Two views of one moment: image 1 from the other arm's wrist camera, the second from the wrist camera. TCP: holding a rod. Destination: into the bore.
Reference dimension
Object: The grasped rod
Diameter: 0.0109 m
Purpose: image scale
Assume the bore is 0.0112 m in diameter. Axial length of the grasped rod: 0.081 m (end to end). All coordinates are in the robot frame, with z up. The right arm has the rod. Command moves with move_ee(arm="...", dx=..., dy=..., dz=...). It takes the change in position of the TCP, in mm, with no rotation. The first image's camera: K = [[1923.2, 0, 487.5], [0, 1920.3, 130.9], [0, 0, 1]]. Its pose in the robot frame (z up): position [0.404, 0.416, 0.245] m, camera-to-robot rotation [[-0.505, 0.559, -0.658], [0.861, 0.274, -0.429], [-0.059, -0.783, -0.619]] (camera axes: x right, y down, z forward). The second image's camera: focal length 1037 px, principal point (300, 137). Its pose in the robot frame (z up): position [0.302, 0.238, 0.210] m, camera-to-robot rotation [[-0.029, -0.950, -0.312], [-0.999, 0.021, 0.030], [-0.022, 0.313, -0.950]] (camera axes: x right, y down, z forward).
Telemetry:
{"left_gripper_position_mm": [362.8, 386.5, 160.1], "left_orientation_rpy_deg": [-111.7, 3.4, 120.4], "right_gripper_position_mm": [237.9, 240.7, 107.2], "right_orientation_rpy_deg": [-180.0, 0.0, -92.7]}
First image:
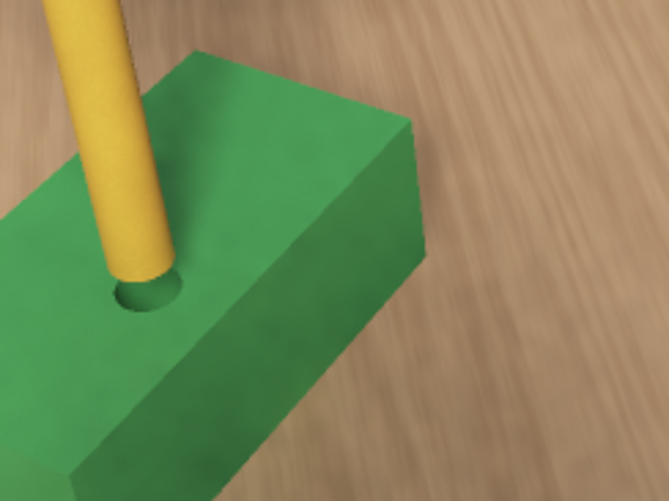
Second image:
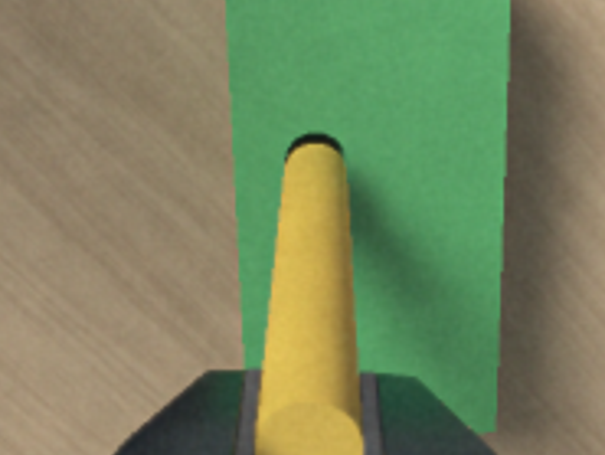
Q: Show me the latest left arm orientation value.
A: [-111.7, 3.4, 120.4]
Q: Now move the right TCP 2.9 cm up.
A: move_ee(arm="right", dx=0.0, dy=0.0, dz=29.0)
